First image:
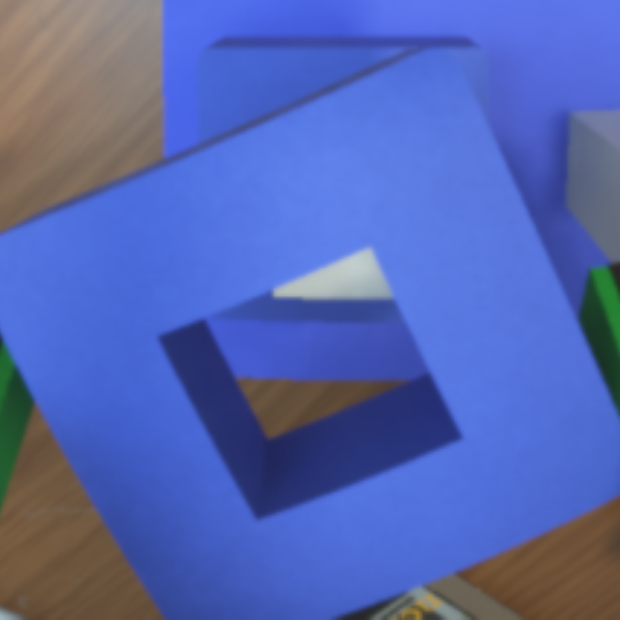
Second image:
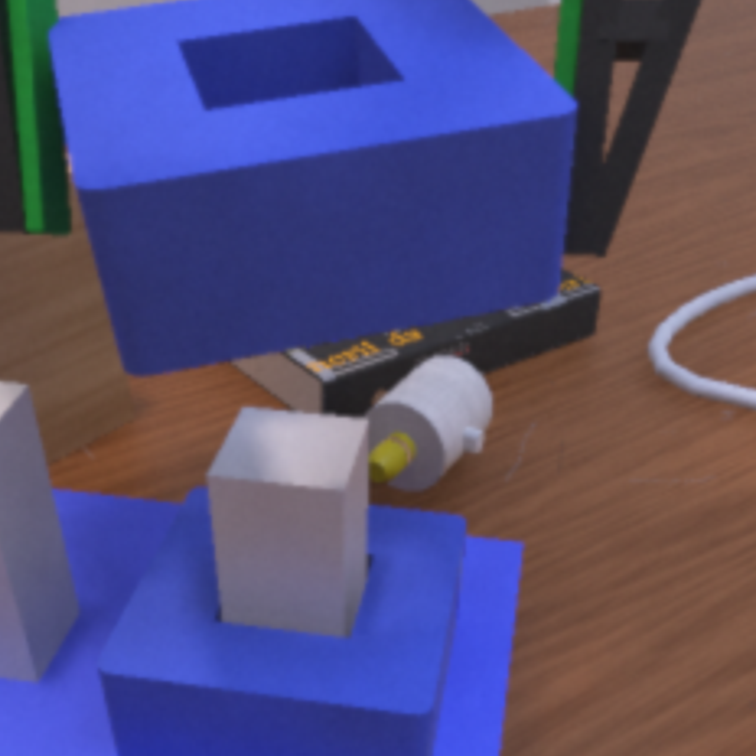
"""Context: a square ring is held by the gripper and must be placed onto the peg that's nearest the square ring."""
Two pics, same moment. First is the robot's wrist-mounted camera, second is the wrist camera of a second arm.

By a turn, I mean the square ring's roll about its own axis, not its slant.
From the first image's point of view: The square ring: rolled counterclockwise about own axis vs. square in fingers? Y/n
yes
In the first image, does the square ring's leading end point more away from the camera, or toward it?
away
